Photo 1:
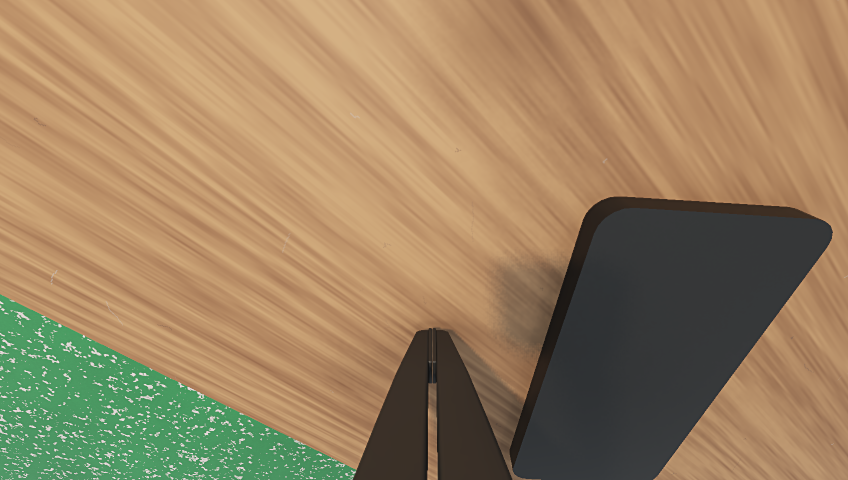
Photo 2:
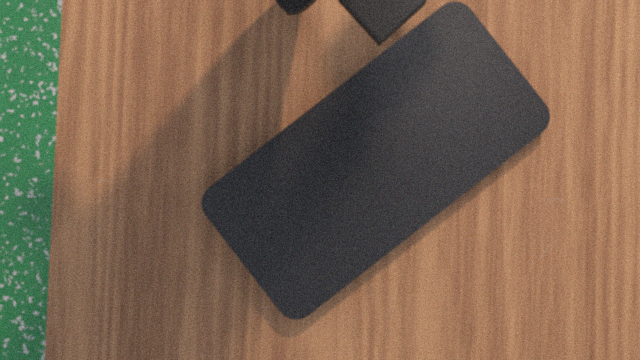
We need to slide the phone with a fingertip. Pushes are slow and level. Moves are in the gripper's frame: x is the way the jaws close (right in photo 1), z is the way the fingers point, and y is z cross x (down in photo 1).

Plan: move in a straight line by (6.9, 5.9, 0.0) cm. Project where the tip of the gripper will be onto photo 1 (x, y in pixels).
(591, 438)

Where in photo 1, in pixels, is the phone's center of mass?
(627, 374)

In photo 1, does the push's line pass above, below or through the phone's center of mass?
Below it

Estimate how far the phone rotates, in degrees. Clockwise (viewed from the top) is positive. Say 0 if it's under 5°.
-27
